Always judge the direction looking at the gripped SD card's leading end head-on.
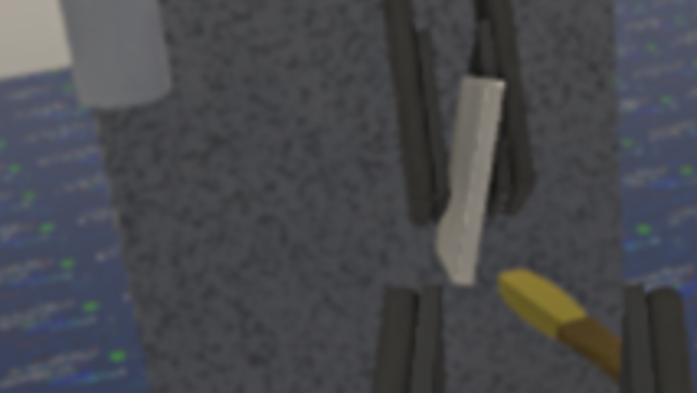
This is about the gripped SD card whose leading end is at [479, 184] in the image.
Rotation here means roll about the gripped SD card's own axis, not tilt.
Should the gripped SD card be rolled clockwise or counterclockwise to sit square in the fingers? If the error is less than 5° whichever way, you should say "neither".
counterclockwise
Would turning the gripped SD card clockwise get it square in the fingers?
no
